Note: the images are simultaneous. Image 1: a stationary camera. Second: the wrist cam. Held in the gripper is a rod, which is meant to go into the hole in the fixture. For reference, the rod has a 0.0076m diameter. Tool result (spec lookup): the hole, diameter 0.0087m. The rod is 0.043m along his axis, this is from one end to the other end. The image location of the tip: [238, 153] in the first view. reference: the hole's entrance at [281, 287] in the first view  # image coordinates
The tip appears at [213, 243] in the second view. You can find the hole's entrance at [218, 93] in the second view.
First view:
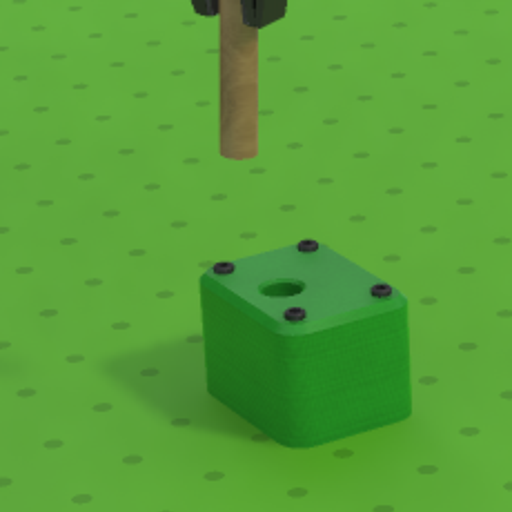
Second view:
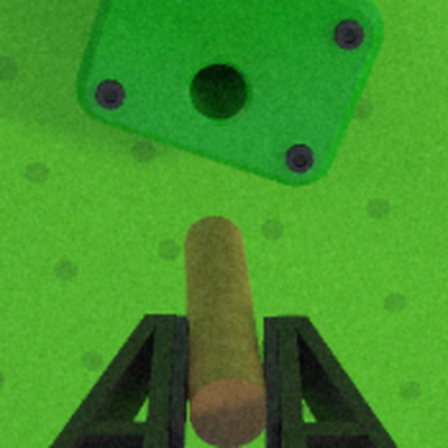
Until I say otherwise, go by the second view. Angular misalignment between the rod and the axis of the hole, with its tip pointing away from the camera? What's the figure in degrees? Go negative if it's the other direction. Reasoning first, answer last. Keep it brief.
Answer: If it were straight, the rod would be seen about 24° from end-on
It's seen about 22° from end-on
Its back end leans 24 - 22 = 2° nearer to the camera, so its tip points further from the camera
=> 2

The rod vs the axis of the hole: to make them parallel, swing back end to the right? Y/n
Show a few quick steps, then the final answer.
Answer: Tip at [213, 243]
30 mm back along its center line: [223, 350]
If it were straight, that would be at [210, 361]
The difference has a component of 13.0 px to the right
At about 9.46 px/mm, that's 13.0 / 9.46 = 1.4 mm
Its back end leans asin(1.4 / 30) = 3° that way, so its tip points to the left
=> no

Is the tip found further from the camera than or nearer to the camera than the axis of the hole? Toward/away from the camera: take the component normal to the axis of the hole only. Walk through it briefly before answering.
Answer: The second view: tip at [213, 243], hole at [218, 93]
The first view: tip at [238, 153], hole at [281, 287]
Let g be the gap along the axis, d the offset away from the second view's camera, and s the offset to the right in the second view
s ≈ 0.0 mm
In the second view it looks 18.9 mm out along the axis: 0.3 g + 0.95 d = 18.9
In the first view it looks 26.9 mm out along the axis: 0.92 g - 0.27 d - 0.27 s = 26.9
Solving: g = 32.1 mm, d = 9.8 mm
=> further

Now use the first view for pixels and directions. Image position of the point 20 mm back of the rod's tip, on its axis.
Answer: [238, 55]

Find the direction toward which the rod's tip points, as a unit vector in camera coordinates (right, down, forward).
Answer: [-0.02, 0.87, 0.49]

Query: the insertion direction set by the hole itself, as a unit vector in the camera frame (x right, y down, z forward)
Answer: [0.04, 0.87, 0.49]

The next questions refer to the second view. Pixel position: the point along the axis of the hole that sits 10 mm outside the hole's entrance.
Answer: [217, 115]

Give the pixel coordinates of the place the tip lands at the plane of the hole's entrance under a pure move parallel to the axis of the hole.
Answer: [216, 156]

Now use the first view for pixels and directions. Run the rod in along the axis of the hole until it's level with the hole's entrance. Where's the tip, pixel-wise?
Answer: [248, 302]

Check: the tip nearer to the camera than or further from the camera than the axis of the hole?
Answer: nearer

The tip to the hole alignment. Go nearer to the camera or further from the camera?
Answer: further
